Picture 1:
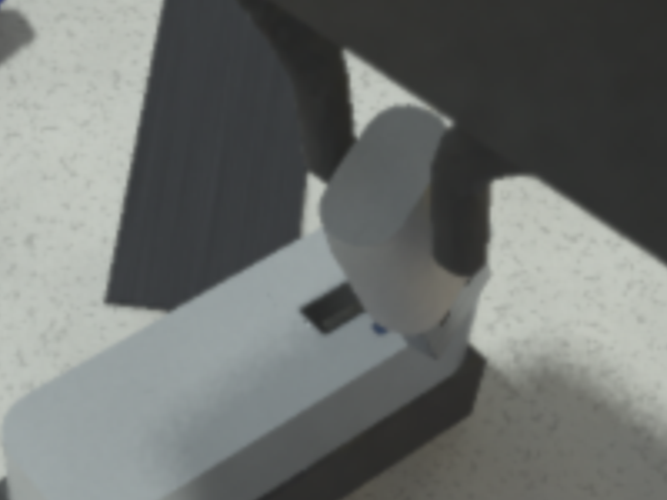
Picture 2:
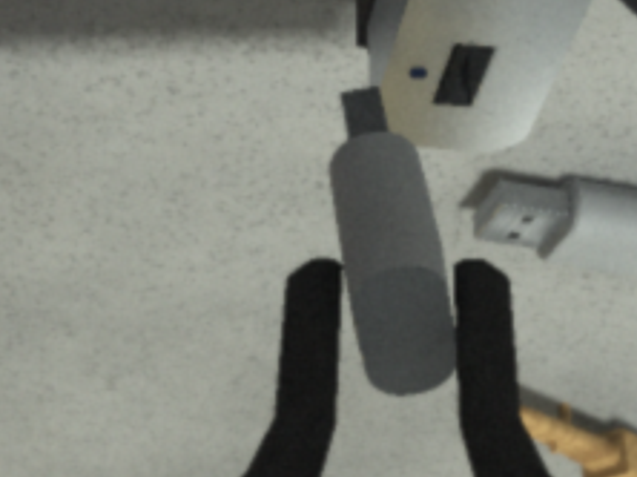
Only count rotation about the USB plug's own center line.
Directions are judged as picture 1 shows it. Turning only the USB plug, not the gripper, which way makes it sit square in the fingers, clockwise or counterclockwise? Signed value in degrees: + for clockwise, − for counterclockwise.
7

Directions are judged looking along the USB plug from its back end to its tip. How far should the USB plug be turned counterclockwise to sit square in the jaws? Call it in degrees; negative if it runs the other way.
-7
